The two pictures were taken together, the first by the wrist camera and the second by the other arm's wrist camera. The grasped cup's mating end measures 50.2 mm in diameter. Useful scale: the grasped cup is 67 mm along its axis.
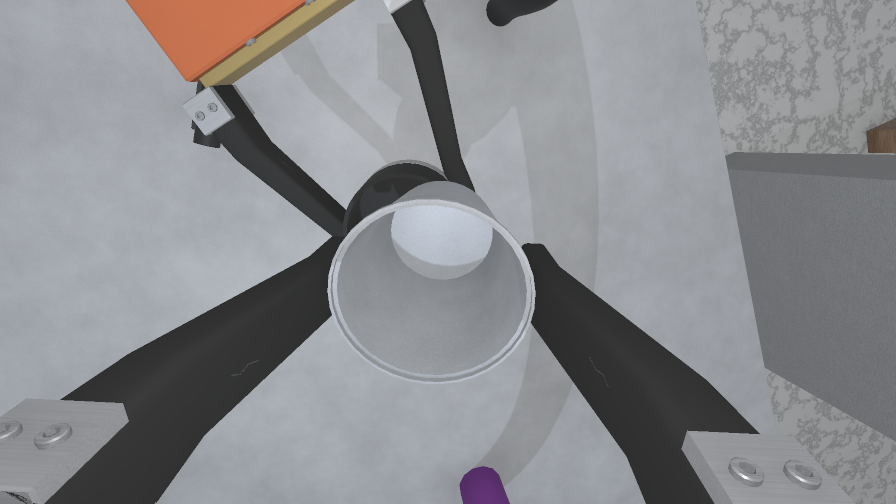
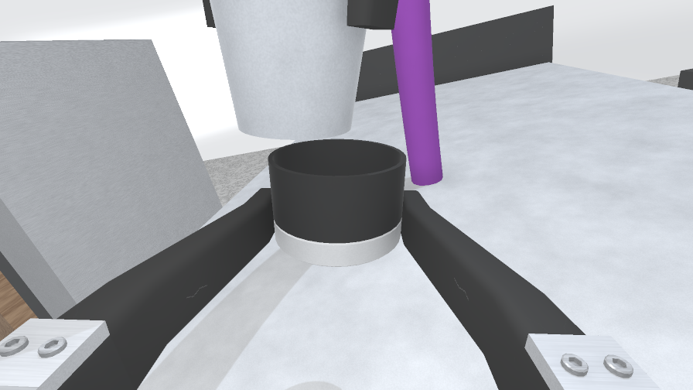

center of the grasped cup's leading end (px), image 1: (441, 232)
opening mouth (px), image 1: (403, 233)
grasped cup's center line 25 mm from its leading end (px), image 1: (438, 252)
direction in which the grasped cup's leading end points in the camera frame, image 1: [0.04, -0.37, 0.93]
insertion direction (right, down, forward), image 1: [0.01, -0.37, 0.93]
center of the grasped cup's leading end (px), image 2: (296, 126)
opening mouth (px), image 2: (337, 154)
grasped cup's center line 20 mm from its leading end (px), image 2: (294, 79)
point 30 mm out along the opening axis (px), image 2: (336, 84)
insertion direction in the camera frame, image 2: [0.00, 0.92, 0.39]
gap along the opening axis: 11.5 mm
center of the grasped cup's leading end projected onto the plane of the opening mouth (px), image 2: (297, 150)
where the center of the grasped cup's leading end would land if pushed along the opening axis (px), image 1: (442, 225)
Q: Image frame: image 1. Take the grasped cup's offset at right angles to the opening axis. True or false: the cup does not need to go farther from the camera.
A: False
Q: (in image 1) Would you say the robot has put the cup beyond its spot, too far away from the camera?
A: No
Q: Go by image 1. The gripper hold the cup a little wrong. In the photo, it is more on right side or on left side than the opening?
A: Right side
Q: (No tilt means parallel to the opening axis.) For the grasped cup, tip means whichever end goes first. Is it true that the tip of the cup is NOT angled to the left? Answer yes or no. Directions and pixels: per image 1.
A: yes
